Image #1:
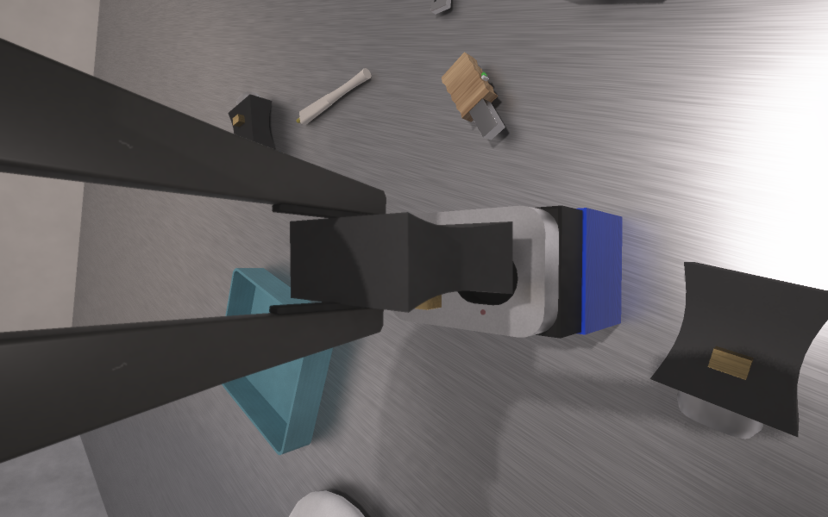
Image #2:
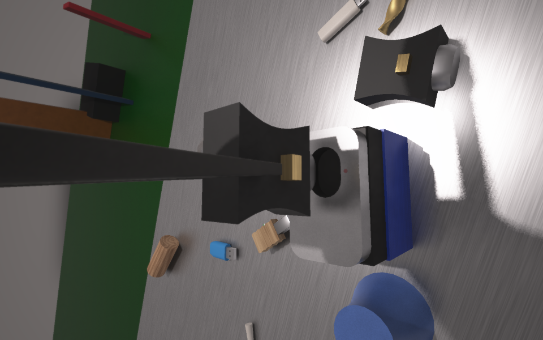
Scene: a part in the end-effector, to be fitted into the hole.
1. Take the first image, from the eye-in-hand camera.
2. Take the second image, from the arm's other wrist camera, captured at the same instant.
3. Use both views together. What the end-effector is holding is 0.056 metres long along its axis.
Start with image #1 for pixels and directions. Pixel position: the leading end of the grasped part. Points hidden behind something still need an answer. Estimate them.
[467, 256]
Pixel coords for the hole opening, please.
[483, 277]
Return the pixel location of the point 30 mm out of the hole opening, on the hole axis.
[430, 279]
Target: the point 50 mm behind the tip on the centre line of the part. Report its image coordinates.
[359, 260]
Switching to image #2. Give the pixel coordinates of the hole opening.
[324, 172]
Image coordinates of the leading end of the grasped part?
[302, 172]
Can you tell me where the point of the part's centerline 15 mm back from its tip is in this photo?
[285, 170]
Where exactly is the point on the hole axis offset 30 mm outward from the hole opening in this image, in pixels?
[289, 170]
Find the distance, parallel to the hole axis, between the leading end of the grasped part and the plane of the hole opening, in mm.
10 mm
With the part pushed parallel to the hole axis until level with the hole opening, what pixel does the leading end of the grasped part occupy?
[312, 173]
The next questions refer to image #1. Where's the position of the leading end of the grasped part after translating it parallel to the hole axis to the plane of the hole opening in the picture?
[483, 256]
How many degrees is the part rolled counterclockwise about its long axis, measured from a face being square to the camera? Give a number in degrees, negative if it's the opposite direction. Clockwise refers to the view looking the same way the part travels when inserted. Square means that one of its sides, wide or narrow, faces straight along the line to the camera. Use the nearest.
-2
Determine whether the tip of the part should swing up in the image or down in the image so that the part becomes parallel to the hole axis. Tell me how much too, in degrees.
down, 2°
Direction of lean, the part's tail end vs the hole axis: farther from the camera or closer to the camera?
closer
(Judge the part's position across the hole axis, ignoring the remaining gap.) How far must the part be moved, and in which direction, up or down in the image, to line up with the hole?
7 mm down
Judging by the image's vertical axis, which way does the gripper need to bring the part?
Down
